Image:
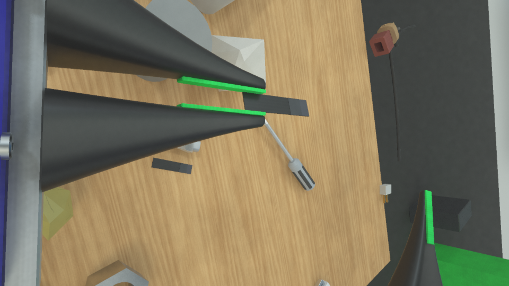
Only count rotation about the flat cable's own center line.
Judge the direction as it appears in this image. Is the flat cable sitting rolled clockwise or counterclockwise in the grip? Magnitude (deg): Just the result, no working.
15° counterclockwise
